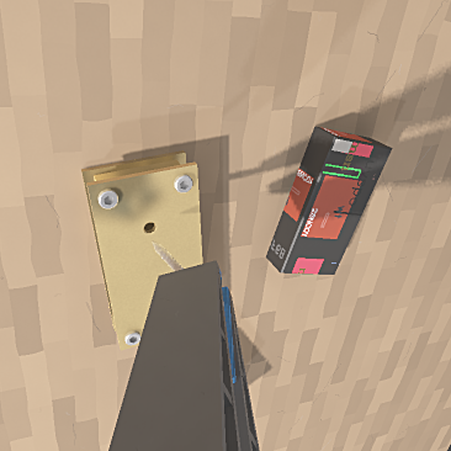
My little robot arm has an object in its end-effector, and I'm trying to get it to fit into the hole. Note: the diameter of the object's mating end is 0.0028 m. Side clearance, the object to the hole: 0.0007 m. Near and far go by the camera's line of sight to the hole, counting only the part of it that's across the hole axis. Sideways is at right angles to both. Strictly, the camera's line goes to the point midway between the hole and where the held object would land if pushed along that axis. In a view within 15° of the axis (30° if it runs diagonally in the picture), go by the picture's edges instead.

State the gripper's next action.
Swing the object's tail end 10° left and 12° to the near side, pivoting on its leading end. Shift the object 2 mm right and 2 mm to the far side. Then push it straight in.

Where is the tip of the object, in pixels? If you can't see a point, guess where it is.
[152, 241]

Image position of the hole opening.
[150, 228]

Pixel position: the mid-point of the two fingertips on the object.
[195, 285]

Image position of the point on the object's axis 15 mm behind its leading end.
[177, 268]

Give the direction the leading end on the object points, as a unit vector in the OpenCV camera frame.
[-0.56, -0.54, 0.63]

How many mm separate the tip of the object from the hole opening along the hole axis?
11 mm

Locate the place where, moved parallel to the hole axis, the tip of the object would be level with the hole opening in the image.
[144, 226]

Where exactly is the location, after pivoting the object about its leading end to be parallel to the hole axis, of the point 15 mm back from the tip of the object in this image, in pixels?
[165, 266]
